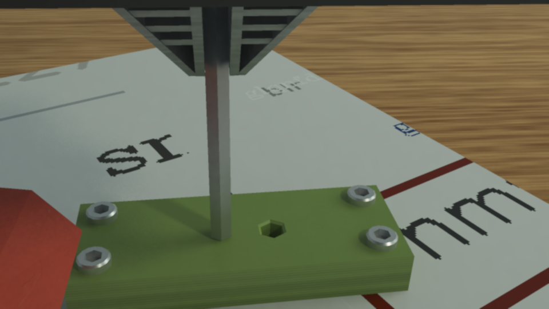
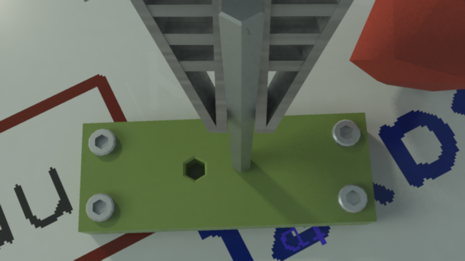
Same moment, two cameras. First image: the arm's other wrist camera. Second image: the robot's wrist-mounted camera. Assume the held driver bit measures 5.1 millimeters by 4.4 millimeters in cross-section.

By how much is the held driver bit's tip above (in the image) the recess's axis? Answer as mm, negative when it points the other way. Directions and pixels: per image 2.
1.4
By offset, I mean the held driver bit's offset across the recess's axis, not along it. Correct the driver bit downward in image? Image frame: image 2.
Yes
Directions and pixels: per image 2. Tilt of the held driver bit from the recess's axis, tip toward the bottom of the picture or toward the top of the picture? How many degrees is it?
0°
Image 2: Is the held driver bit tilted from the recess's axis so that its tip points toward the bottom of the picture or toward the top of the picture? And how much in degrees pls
0°
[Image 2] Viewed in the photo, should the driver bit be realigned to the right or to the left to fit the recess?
Left
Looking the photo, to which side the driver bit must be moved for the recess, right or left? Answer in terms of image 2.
Left
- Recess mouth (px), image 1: (272, 228)
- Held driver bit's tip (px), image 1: (221, 234)
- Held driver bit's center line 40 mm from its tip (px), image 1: (216, 60)
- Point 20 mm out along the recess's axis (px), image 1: (274, 150)
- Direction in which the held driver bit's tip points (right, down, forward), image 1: [-0.02, 0.86, 0.51]
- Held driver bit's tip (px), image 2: (241, 163)
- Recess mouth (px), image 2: (195, 168)
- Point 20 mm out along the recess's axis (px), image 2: (186, 150)
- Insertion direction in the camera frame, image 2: [0.02, 0.26, 0.97]
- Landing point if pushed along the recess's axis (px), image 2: (241, 163)
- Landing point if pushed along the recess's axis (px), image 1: (221, 235)
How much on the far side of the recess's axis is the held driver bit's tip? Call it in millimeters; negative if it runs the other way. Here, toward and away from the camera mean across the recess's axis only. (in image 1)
-2.2
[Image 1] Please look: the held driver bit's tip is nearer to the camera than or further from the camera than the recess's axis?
Nearer
